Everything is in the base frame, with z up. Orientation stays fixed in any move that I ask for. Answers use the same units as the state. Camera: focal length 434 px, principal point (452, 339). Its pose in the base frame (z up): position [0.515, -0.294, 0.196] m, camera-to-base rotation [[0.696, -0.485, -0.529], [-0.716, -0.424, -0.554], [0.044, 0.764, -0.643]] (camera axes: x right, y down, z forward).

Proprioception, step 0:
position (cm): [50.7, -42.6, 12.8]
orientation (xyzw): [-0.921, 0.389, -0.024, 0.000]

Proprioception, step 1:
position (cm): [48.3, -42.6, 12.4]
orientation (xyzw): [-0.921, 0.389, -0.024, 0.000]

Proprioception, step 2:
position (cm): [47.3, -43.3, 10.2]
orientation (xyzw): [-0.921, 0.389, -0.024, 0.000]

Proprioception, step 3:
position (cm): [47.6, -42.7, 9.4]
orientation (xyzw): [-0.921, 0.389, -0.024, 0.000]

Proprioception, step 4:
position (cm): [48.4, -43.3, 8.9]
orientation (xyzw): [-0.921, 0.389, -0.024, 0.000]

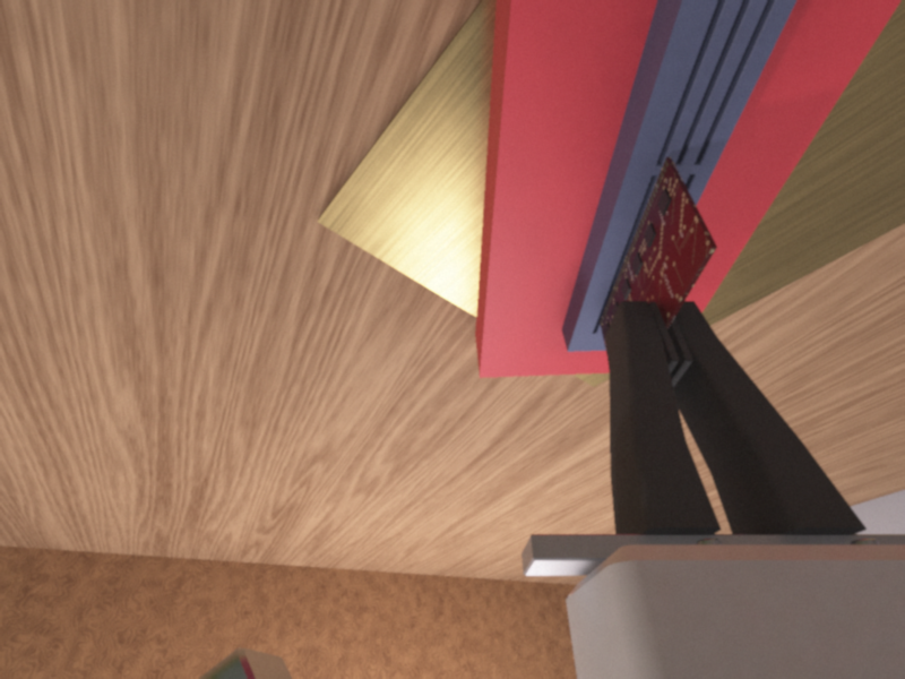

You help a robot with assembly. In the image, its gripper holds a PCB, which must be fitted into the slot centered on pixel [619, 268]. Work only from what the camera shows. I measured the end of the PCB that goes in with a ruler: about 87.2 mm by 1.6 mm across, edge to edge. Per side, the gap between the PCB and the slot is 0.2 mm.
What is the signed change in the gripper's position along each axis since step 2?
[1.1, 0.0, -1.3]

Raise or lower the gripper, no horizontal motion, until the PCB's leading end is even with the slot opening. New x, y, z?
[48.4, -43.3, 8.8]

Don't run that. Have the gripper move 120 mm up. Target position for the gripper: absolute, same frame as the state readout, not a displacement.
[48.4, -43.3, 20.9]
